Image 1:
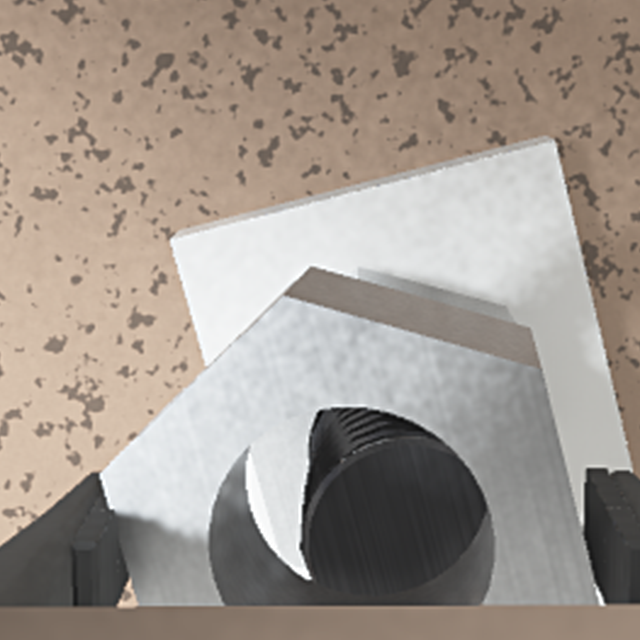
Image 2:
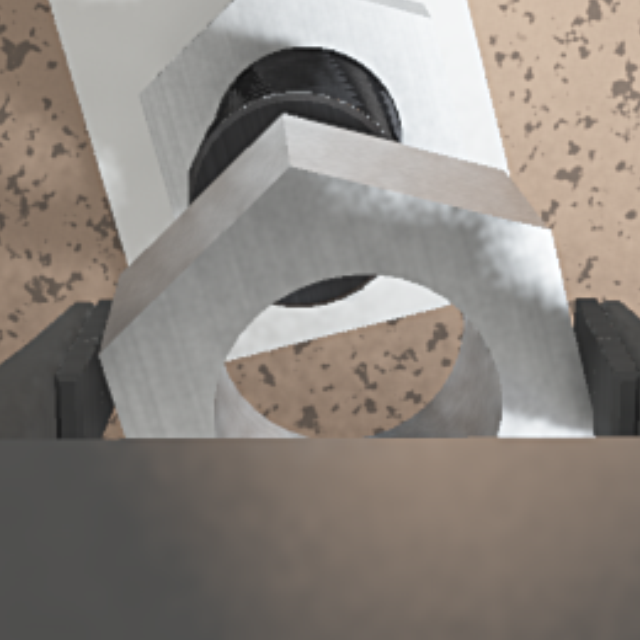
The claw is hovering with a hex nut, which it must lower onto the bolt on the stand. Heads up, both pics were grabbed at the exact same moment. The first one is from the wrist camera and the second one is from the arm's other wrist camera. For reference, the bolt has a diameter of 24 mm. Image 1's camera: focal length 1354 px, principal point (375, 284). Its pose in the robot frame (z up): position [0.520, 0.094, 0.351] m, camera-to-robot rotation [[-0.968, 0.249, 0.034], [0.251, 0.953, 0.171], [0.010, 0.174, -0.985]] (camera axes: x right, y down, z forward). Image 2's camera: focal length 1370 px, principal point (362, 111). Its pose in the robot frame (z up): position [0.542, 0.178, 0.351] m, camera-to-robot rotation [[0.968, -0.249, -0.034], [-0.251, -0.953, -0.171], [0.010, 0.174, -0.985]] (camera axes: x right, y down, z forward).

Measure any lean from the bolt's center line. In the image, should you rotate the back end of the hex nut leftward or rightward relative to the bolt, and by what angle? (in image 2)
Leftward, 5°
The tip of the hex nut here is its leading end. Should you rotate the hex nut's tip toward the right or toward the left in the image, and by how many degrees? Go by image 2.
Toward the right, 5°
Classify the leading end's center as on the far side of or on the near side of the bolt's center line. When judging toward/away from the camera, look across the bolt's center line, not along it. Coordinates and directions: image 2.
far side
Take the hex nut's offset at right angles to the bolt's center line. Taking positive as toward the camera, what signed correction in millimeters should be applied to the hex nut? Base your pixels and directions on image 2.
+9.8 mm
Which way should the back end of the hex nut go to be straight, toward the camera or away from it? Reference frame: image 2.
Toward the camera, by 2°.
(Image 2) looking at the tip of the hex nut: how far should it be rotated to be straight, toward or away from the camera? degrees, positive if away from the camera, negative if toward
+2°
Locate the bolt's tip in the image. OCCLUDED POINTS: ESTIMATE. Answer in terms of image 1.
(409, 543)
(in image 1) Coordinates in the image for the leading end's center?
(367, 479)
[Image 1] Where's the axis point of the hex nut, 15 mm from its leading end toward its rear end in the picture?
(355, 526)
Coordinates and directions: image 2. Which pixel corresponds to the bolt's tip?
(298, 203)
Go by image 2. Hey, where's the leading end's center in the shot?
(341, 325)
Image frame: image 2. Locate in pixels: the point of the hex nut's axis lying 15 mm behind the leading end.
(353, 386)
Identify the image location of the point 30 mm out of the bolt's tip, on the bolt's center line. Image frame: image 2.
(285, 291)
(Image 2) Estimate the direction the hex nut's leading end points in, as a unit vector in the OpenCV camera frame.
[-0.09, -0.21, 0.97]
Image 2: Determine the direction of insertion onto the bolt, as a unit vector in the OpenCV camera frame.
[-0.01, -0.17, 0.98]
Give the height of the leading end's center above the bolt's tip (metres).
0.0089 m
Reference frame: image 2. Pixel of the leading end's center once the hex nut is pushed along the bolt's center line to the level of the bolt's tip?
(342, 297)
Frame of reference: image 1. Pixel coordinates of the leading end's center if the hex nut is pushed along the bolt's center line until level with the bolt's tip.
(367, 452)
